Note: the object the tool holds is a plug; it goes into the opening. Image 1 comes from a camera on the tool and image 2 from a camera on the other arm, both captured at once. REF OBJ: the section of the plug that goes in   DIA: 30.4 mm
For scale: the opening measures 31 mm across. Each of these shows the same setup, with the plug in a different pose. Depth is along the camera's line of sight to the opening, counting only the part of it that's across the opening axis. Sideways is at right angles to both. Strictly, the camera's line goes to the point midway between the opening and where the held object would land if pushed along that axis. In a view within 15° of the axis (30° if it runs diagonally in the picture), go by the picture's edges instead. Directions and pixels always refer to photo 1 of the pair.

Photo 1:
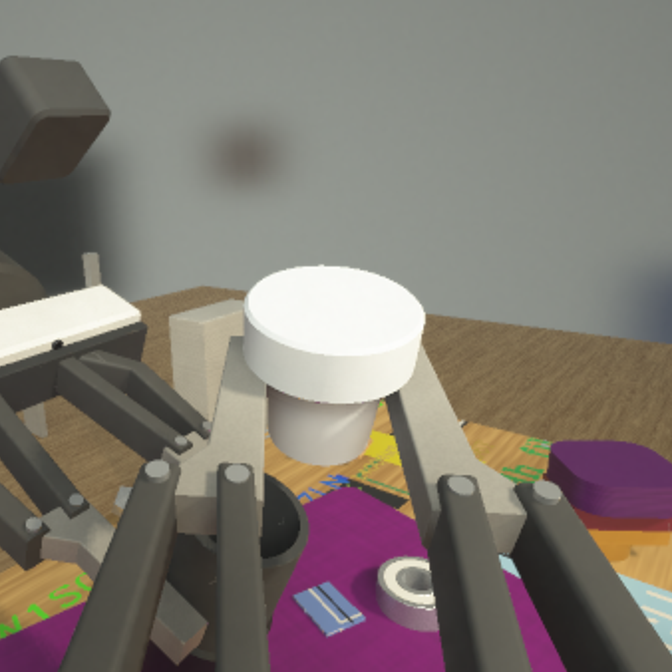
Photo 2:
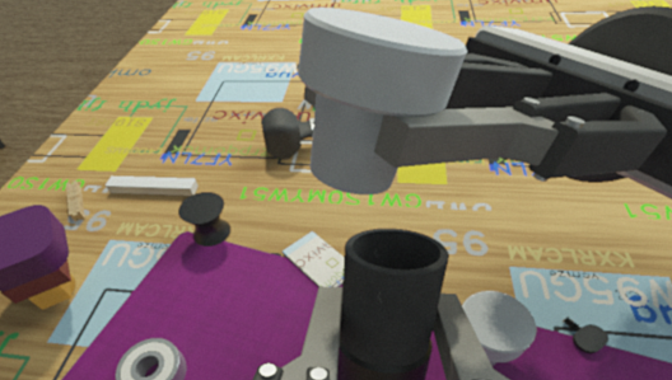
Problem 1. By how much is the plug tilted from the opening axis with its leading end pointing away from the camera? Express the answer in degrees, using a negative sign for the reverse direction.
6.0
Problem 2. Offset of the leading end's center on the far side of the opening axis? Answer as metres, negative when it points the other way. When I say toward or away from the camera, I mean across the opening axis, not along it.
0.0149
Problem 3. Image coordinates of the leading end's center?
(318, 429)
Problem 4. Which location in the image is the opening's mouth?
(247, 511)
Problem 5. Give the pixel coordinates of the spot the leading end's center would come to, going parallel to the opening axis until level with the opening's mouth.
(291, 491)
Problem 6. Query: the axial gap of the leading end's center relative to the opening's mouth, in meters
0.0249 m

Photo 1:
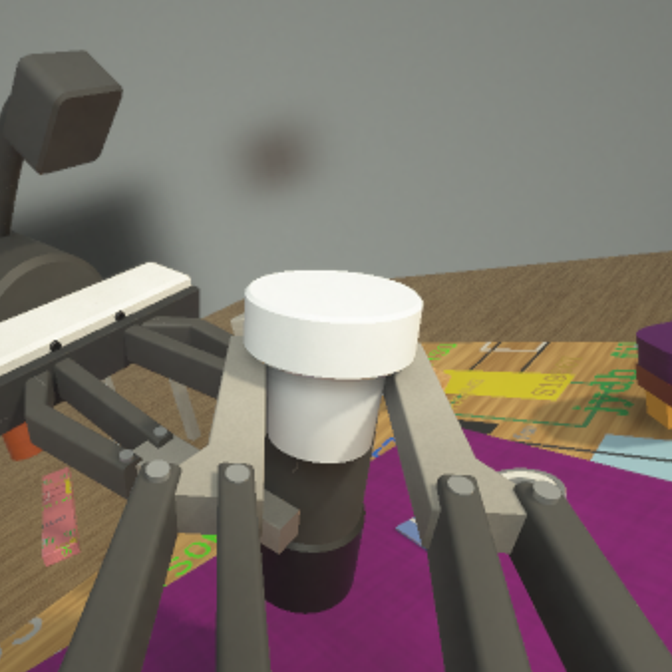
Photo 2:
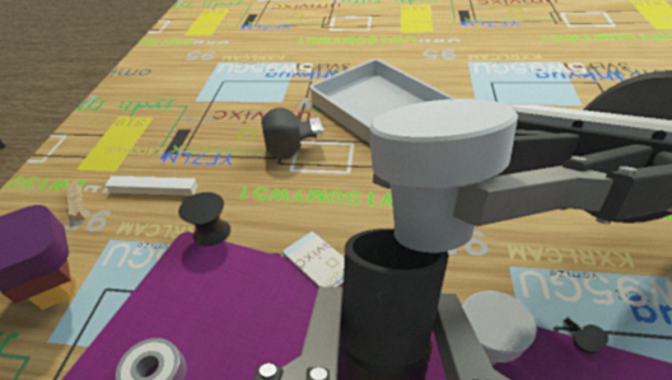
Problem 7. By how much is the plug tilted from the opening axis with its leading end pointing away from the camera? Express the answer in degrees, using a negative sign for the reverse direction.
-9.4
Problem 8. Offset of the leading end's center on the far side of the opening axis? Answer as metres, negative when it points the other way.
-0.0171
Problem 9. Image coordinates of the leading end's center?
(319, 434)
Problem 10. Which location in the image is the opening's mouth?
(315, 403)
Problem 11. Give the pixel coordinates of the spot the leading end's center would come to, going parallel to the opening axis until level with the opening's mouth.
(318, 441)
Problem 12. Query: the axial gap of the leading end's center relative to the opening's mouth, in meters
0.0026 m

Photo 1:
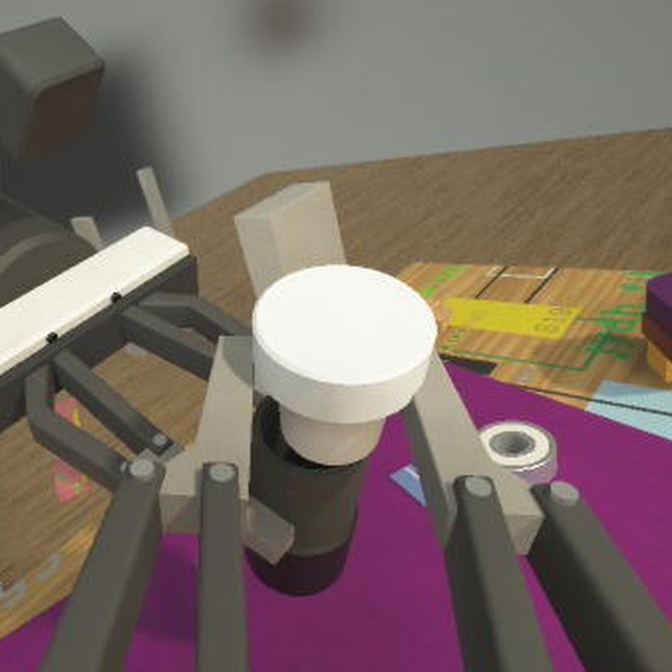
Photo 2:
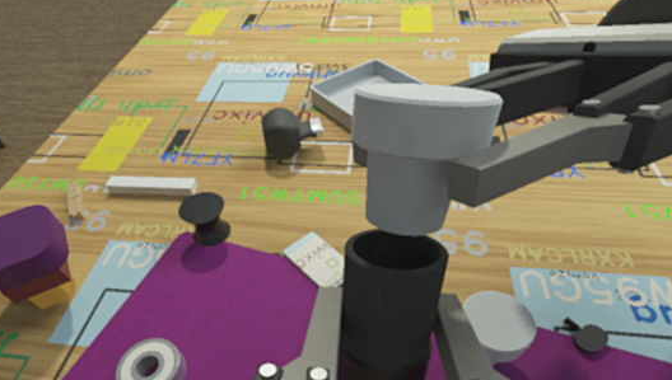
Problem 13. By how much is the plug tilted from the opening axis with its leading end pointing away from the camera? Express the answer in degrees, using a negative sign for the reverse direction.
0.8
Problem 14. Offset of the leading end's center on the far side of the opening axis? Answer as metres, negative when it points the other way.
-0.0052
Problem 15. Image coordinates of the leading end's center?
(330, 424)
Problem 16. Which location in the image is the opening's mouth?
(311, 426)
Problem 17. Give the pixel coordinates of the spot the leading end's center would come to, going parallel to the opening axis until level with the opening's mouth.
(326, 443)
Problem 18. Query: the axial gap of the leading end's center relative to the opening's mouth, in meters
0.0087 m
